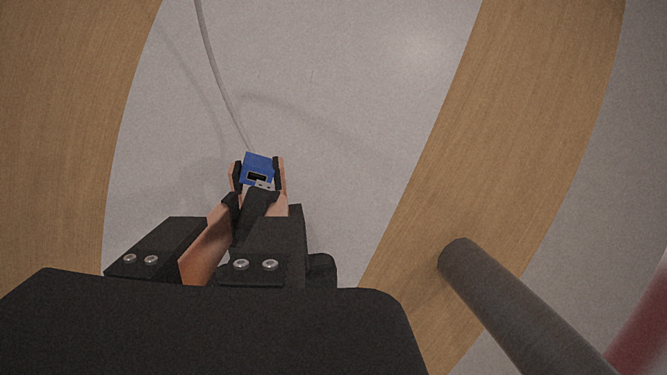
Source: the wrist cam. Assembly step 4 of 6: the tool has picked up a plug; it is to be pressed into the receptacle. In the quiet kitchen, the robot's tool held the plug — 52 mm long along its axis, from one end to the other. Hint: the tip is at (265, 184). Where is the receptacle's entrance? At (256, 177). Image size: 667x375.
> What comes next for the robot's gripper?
Swing the plug's rear end 11 degrees right and 11 degrees towards the camera, pivoting on its tip. Shift the plug 5.1 mm left and 1.5 mm towards the camera. Then slide it straight in.
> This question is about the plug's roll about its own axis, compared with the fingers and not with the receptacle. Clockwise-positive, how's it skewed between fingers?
+20°
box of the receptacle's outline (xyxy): [246, 171, 266, 183]
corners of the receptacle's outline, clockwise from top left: (248, 171), (266, 176), (264, 183), (246, 178)
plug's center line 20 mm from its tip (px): (259, 201)
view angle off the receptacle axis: 17 degrees
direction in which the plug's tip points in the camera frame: [-0.04, -0.50, 0.87]
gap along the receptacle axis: 12.2 mm
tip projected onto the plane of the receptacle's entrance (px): (264, 179)
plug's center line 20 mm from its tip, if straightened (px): (266, 195)
